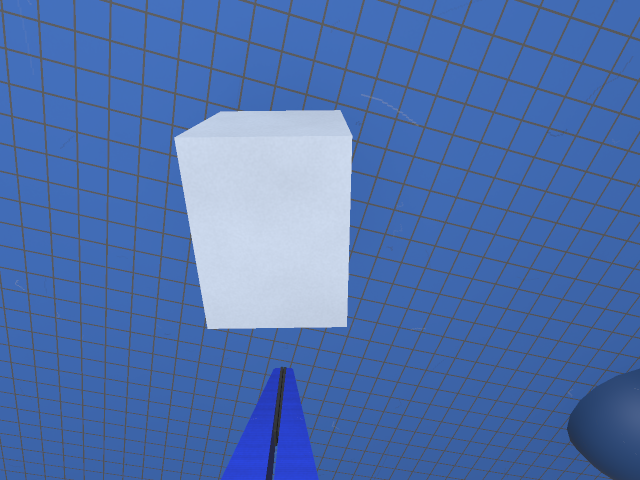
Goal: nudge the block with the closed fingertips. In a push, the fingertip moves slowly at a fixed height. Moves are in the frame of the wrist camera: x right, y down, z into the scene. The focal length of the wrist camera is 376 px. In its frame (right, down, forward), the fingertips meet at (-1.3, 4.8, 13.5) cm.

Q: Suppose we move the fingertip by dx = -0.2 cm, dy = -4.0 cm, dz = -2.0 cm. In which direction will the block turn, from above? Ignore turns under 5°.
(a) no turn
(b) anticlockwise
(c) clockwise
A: a
